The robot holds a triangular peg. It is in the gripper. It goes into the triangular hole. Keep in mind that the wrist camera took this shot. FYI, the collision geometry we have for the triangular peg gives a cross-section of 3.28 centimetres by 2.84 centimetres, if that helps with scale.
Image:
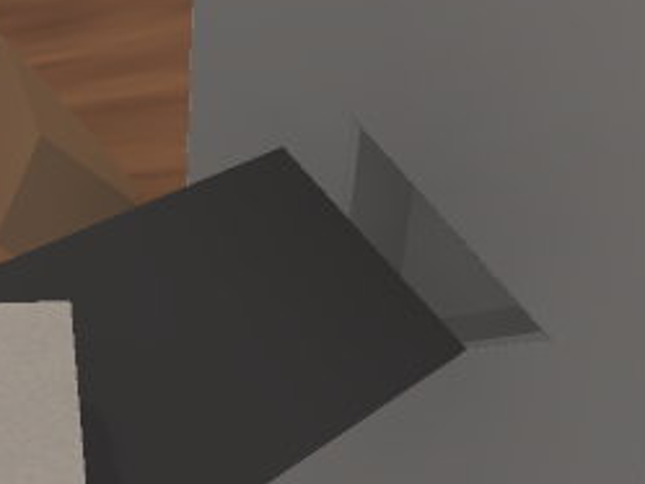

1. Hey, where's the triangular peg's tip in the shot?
(331, 296)
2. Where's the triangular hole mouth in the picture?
(401, 279)
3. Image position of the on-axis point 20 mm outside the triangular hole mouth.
(298, 335)
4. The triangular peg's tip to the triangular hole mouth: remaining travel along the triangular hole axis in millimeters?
9.8 mm
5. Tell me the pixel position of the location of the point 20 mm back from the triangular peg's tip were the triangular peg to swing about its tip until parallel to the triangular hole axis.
(220, 354)
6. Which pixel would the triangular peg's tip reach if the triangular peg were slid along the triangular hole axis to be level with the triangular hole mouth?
(379, 270)
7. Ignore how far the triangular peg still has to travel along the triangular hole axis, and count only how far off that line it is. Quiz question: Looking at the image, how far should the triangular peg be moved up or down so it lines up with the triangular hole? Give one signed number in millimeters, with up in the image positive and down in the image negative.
-2.3 mm
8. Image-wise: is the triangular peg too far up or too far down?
Too far up
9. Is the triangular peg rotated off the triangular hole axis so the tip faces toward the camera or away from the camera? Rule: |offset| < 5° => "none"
none
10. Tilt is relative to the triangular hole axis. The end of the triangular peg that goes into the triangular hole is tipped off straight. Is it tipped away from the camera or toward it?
away
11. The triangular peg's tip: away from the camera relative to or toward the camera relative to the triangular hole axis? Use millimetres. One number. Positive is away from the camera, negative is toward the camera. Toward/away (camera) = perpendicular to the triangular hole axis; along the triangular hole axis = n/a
2.4
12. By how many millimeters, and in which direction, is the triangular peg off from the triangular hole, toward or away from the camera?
2.4 mm away from the camera
